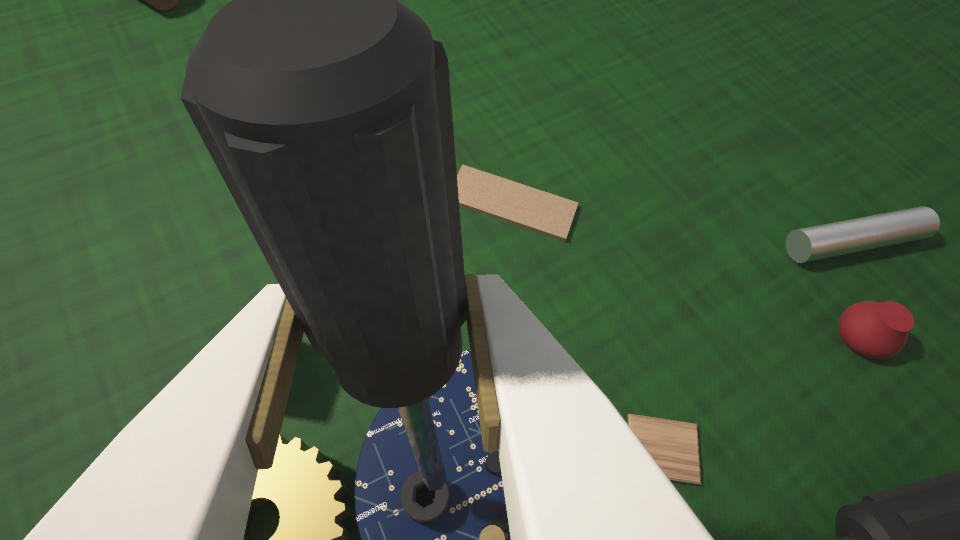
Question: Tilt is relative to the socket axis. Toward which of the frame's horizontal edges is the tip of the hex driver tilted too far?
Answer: Toward the bottom edge
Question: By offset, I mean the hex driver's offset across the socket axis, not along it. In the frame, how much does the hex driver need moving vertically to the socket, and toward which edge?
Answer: 3 mm, toward the bottom edge
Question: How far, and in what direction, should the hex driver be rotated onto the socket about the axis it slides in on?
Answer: 22 degrees counterclockwise
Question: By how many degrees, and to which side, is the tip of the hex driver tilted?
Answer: 5° to the right
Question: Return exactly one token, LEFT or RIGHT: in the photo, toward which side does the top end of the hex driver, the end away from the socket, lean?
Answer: LEFT
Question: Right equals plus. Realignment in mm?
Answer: -3 mm
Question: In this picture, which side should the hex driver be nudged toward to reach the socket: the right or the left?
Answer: It should be nudged toward the left.
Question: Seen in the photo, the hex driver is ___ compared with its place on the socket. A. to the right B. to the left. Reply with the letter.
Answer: A
